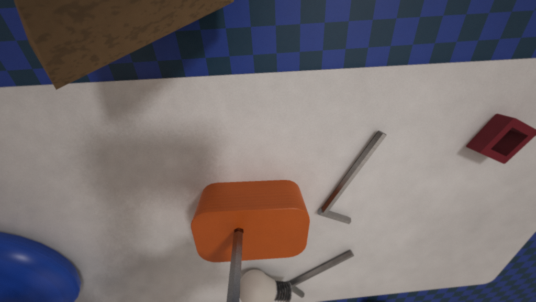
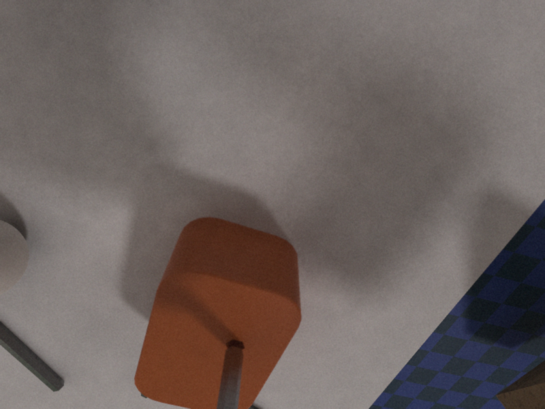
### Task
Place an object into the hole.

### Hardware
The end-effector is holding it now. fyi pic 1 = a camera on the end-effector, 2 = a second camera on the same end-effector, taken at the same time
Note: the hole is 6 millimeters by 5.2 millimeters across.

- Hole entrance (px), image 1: [238, 231]
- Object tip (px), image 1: [238, 234]
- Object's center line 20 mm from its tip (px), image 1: [235, 272]
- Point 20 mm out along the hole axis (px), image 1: [235, 268]
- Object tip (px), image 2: [234, 351]
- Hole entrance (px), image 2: [235, 345]
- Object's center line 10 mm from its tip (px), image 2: [230, 384]
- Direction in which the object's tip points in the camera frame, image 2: [0.02, -0.52, 0.85]
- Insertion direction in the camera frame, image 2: [0.02, -0.52, 0.85]
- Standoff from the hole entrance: 1.8 mm
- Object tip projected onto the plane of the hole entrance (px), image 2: [235, 345]
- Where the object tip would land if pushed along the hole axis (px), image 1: [238, 231]
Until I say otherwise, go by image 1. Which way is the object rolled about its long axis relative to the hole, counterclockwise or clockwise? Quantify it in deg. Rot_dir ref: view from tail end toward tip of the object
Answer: 0 degrees
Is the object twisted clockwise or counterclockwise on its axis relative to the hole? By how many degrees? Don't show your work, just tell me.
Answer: 0 degrees
